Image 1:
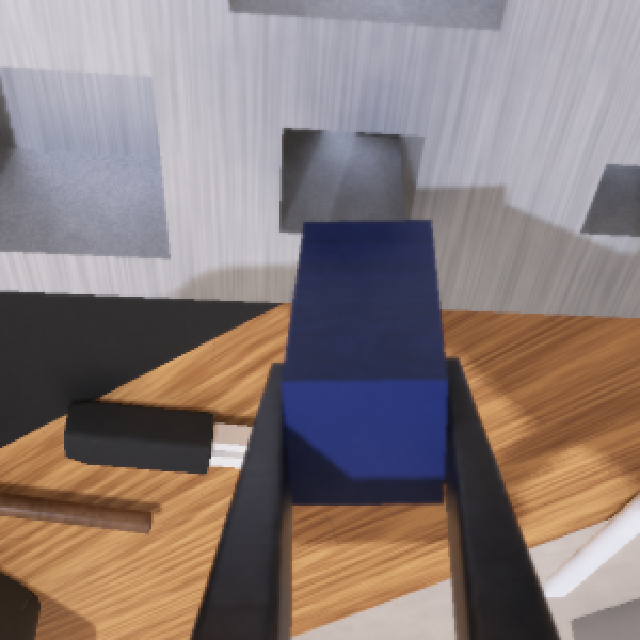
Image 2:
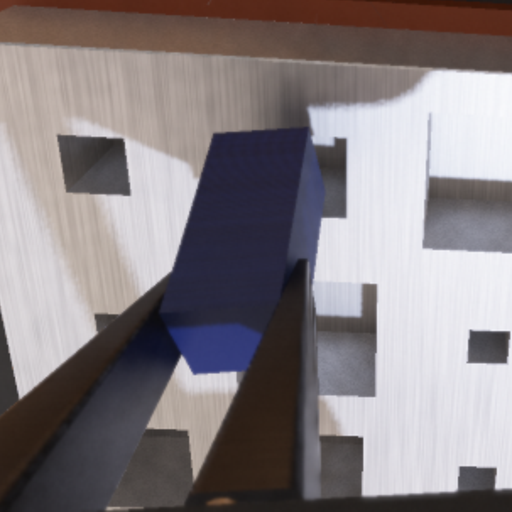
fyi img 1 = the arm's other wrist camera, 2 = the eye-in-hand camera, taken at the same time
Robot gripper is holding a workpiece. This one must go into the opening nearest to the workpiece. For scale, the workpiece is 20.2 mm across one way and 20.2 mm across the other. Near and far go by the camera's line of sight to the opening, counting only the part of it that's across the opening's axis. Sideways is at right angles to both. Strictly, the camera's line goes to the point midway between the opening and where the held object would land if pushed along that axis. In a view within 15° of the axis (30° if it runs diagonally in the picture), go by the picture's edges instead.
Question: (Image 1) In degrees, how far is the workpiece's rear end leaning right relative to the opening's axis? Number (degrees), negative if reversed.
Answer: -2

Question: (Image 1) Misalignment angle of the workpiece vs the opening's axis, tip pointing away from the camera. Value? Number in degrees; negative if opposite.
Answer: 19

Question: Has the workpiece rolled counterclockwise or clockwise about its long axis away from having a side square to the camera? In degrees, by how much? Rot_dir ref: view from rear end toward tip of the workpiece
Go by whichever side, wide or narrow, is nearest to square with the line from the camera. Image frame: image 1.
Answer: Counterclockwise, 2°

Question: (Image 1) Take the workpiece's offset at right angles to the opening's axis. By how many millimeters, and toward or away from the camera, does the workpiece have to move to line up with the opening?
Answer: 9.5 mm toward the camera.

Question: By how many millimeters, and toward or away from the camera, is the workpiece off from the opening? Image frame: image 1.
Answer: 9.5 mm away from the camera.

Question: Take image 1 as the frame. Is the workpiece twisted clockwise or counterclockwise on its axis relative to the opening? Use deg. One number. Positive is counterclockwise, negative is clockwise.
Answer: 7

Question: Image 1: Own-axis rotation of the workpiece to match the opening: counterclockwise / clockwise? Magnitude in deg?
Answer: Clockwise, 7°
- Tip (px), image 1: (368, 277)
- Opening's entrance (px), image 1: (348, 186)
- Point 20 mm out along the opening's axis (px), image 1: (350, 278)
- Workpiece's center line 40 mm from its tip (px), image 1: (366, 424)
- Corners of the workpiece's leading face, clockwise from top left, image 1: (303, 221), (431, 219), (429, 329), (310, 331)
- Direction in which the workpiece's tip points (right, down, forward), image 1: [0.01, -0.60, 0.80]
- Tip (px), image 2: (271, 163)
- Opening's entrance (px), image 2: (301, 176)
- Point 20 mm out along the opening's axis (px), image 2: (281, 220)
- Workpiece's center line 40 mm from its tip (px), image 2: (238, 319)
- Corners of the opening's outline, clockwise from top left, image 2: (252, 132), (347, 137), (347, 218), (256, 214)
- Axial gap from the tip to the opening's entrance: 11.2 mm
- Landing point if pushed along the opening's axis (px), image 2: (283, 141)
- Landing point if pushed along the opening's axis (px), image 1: (366, 228)

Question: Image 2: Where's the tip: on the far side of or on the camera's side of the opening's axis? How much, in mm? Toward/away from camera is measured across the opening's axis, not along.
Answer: Camera's side, 6.7 mm
